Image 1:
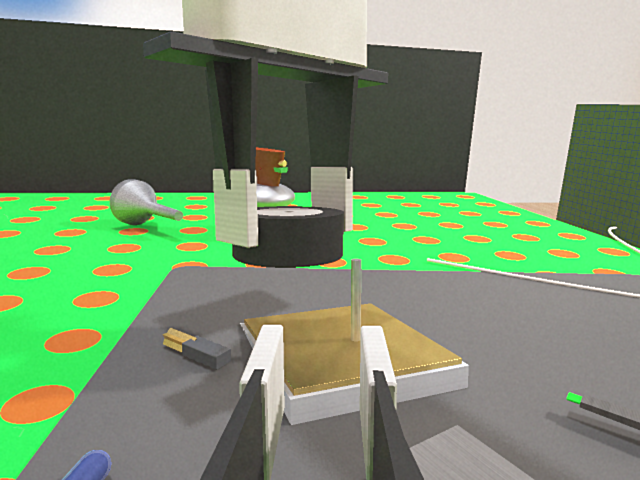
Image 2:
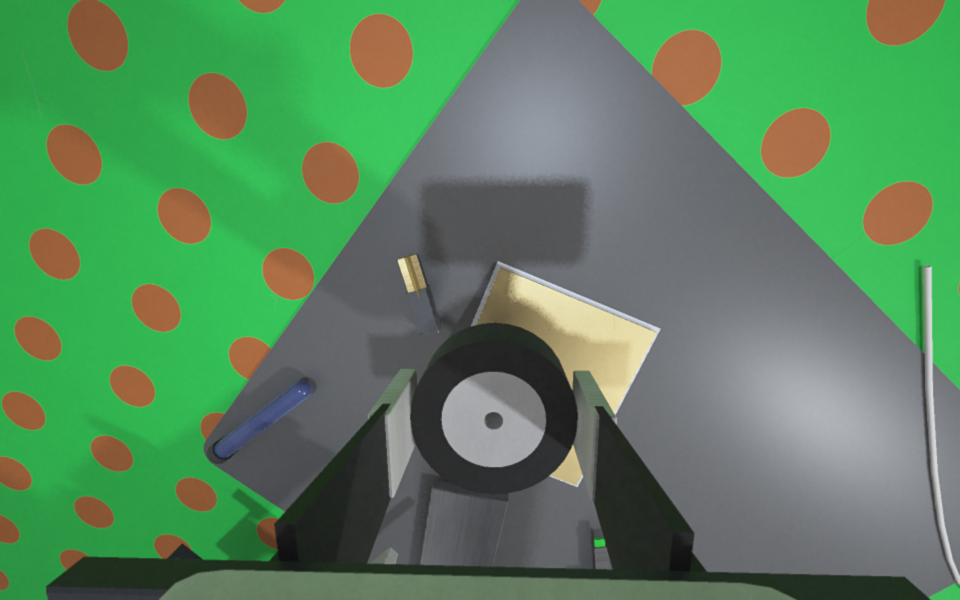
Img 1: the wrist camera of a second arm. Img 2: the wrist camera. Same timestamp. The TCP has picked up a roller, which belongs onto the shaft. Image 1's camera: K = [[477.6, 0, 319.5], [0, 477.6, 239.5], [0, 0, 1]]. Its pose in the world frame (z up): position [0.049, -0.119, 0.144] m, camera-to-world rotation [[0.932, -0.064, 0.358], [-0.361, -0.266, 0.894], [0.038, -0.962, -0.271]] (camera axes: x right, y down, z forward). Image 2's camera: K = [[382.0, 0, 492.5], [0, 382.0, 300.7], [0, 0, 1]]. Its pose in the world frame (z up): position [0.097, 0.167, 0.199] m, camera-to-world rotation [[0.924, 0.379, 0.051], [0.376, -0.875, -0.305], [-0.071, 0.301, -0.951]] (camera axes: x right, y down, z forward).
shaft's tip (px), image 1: (356, 259)
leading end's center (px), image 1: (288, 255)
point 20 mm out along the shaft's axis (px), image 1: (356, 219)
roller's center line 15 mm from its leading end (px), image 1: (288, 225)
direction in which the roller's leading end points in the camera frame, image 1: [0.00, 0.99, 0.17]
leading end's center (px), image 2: (494, 391)
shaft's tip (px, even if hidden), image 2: (555, 445)
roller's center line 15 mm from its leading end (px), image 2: (494, 410)
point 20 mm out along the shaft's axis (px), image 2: (563, 478)
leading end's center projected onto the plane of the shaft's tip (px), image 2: (495, 389)
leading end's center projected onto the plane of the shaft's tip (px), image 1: (288, 259)

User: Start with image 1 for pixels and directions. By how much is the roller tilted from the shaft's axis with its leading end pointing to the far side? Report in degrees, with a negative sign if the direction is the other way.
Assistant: 0

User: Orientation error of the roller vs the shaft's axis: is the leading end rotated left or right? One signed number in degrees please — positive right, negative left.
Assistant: 0

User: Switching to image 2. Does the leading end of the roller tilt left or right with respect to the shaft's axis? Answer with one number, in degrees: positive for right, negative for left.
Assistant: 0

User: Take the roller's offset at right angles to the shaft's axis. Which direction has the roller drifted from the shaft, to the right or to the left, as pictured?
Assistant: It has drifted to the left.

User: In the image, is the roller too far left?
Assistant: Yes
